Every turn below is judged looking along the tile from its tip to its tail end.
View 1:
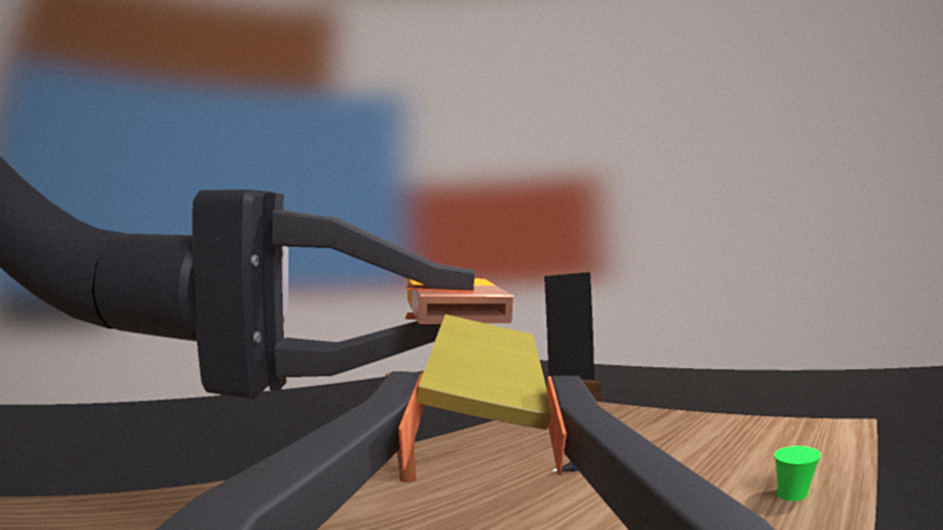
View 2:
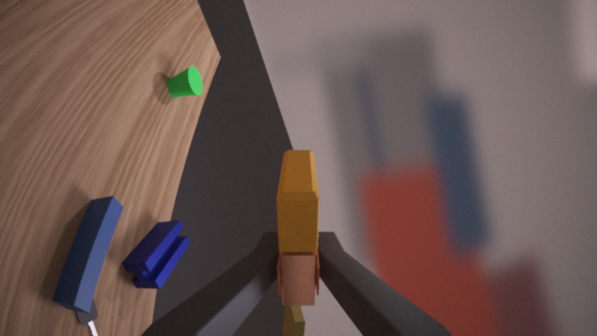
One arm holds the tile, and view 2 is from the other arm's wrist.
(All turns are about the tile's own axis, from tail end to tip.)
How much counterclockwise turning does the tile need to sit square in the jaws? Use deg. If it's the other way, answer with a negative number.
-12
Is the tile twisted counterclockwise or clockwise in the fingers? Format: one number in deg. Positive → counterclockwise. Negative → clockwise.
12
